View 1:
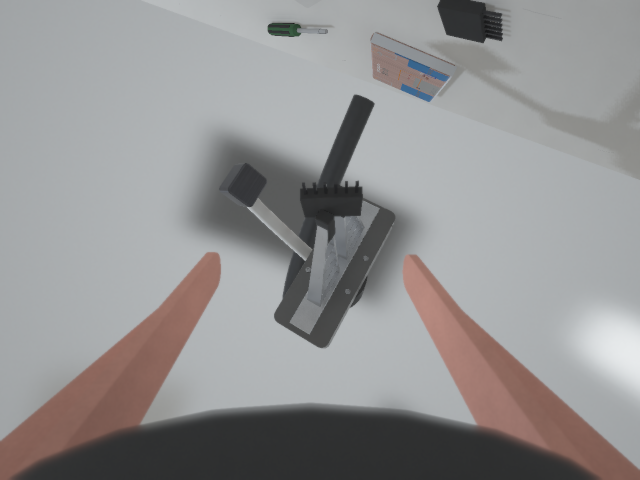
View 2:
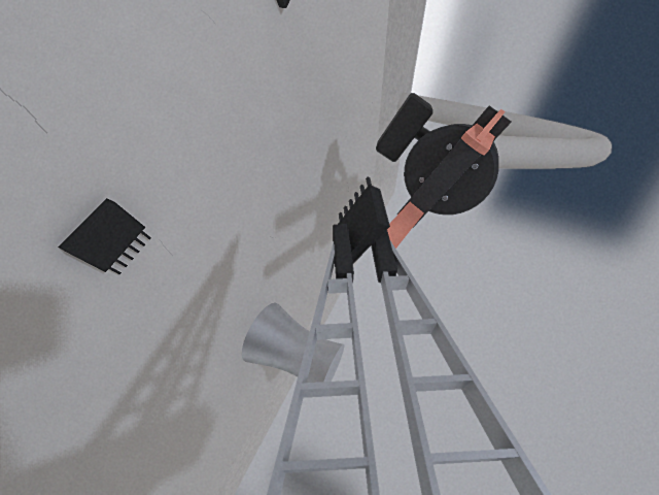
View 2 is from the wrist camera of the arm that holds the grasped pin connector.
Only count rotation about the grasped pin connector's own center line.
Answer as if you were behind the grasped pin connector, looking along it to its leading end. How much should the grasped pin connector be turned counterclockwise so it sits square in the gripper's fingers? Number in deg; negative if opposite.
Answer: +30
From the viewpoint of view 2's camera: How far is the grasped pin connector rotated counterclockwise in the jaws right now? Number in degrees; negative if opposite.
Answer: -30
